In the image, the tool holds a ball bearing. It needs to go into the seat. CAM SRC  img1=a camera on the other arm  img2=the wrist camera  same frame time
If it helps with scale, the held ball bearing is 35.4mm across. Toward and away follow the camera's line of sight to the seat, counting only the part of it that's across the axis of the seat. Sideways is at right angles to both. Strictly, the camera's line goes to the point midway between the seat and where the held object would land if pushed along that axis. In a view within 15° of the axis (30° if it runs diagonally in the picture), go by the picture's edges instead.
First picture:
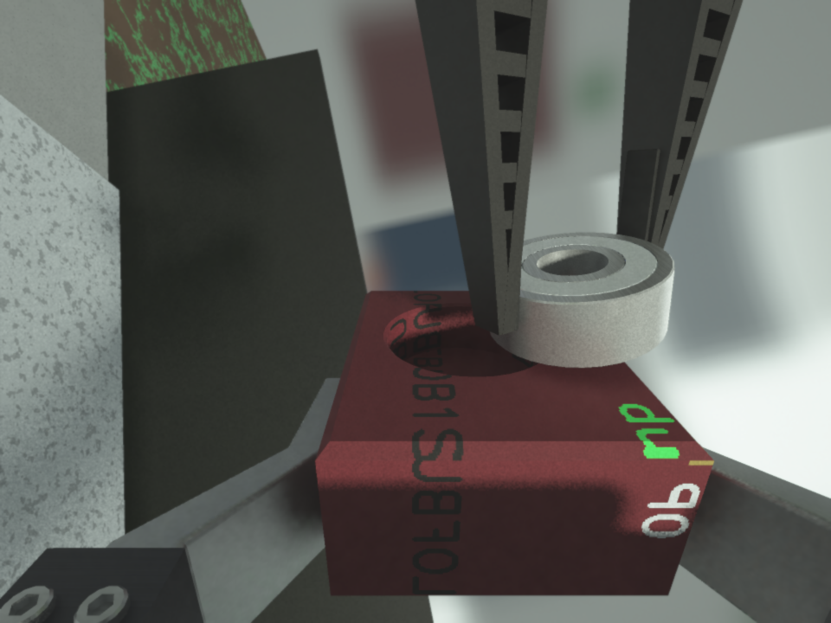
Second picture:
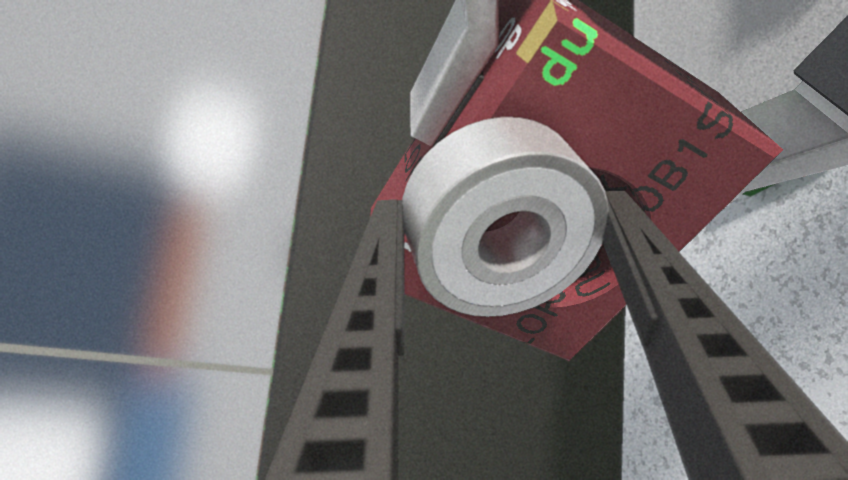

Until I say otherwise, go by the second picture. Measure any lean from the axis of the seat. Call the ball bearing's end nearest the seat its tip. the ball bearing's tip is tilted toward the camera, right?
yes
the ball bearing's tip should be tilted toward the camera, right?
no
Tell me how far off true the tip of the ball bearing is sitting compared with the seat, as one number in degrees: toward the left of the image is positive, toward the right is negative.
10°
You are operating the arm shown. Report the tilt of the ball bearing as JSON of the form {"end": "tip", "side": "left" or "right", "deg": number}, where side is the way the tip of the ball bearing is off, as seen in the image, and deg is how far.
{"end": "tip", "side": "left", "deg": 10}
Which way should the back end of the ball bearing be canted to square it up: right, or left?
It should be canted left.
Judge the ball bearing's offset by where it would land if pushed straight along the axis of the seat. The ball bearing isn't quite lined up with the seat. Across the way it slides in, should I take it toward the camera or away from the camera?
away
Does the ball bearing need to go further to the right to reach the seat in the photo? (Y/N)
Y
